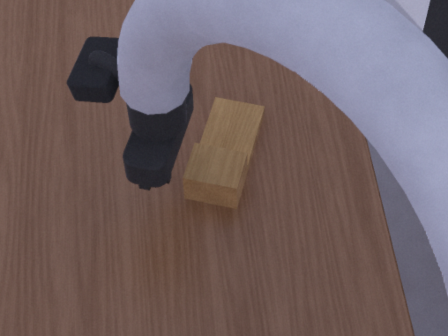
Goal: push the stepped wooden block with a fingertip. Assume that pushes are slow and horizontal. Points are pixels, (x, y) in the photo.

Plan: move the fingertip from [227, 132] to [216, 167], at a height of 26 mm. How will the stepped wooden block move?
It slides along with almost no turn.
